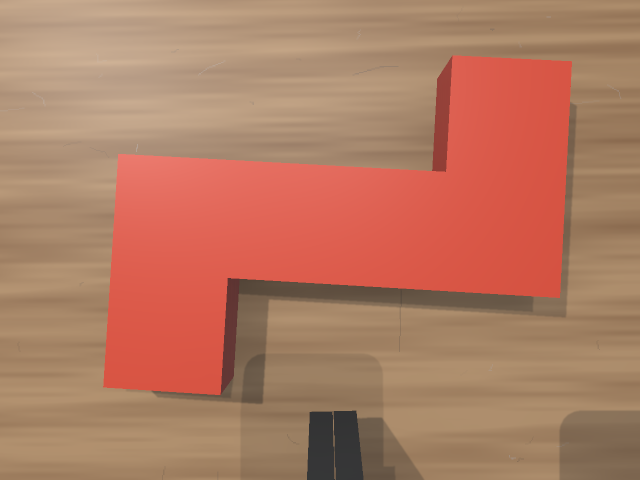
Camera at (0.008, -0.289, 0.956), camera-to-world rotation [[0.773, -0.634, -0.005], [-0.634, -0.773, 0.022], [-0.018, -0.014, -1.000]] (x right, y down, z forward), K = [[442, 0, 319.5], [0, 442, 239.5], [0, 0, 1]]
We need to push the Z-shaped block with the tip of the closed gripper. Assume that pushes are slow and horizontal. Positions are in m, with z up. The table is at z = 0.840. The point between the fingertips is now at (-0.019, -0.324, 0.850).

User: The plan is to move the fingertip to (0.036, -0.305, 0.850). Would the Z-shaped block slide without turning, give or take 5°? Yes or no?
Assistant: No
